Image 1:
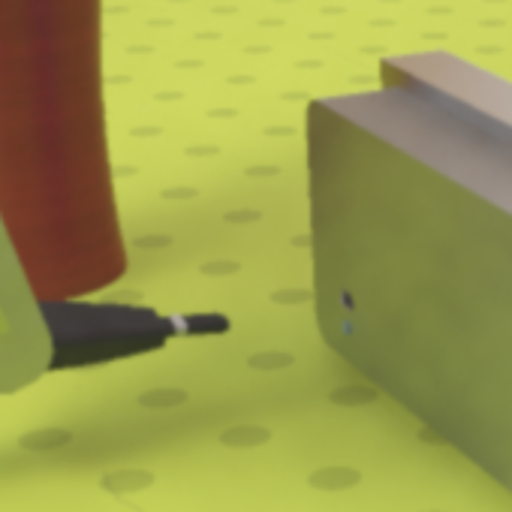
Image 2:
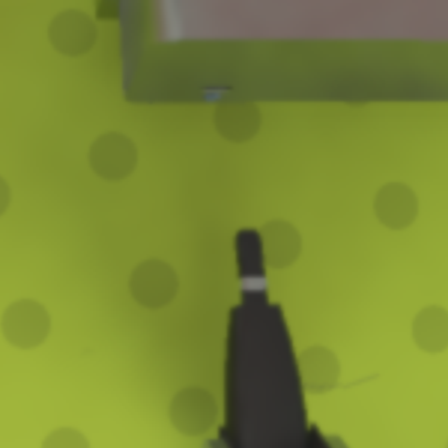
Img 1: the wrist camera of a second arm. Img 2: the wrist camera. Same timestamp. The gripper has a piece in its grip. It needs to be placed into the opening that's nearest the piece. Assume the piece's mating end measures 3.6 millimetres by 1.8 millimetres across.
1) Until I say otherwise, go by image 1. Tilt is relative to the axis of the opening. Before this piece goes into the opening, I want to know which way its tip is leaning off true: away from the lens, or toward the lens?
Away from the lens
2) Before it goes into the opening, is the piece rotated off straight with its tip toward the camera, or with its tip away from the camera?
It's rotated with its tip away from the camera.
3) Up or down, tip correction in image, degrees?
Up 6°
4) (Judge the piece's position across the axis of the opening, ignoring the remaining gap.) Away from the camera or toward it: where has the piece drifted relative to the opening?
Toward it
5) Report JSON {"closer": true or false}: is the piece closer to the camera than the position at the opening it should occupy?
{"closer": true}
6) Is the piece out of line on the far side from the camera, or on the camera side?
On the camera side, 3.0 mm.
